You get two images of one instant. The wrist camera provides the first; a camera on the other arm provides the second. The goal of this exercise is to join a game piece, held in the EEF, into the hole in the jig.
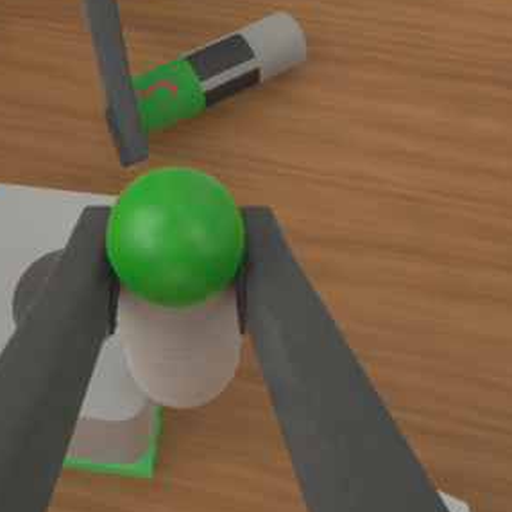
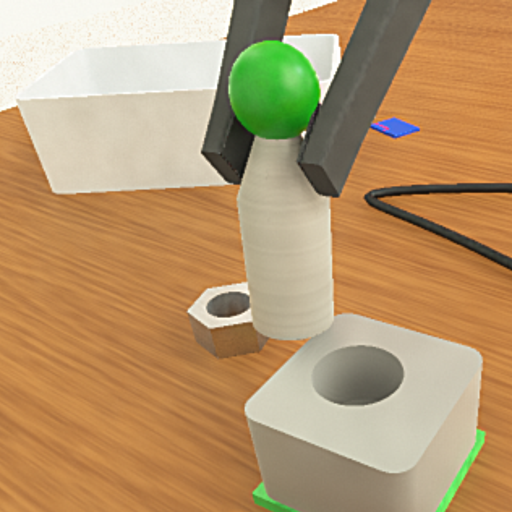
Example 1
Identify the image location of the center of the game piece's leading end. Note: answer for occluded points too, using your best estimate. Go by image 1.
x=182, y=348

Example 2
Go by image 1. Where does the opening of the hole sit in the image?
x=69, y=299

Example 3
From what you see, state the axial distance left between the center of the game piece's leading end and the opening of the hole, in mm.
4.6

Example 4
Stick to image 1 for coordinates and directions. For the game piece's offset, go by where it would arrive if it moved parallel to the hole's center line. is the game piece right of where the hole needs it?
yes

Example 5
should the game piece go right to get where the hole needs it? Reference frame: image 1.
no

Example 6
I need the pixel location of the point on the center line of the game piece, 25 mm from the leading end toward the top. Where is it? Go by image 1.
x=180, y=317

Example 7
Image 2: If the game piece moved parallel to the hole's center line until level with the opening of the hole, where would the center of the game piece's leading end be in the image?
x=295, y=330

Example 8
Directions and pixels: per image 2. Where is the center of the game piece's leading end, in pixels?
x=293, y=319

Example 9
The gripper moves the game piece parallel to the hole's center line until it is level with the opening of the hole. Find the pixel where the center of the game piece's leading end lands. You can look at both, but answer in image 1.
x=182, y=355

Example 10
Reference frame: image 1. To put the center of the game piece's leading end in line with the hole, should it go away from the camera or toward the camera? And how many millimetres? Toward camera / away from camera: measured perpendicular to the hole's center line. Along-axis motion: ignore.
19.0 mm away

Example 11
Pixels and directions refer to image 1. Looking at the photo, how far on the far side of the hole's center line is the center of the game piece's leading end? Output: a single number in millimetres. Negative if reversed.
-19.0

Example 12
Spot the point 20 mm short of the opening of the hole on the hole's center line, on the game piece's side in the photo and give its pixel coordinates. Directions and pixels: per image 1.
x=61, y=265

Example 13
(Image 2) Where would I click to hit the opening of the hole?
x=357, y=374

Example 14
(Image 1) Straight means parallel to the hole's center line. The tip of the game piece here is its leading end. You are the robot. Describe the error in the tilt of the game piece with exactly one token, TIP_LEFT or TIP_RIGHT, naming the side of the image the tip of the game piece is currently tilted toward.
TIP_RIGHT

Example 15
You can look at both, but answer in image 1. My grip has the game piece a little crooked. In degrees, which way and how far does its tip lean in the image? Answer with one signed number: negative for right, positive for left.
-2.1°

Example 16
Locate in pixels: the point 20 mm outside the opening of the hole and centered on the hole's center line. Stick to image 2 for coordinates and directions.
x=353, y=322

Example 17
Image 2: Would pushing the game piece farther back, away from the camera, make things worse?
Yes

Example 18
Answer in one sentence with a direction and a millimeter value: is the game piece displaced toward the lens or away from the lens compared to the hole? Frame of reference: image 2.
It is displaced 27.3 mm away from the lens.

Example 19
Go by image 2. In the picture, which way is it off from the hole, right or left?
left

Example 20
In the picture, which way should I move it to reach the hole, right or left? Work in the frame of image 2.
right
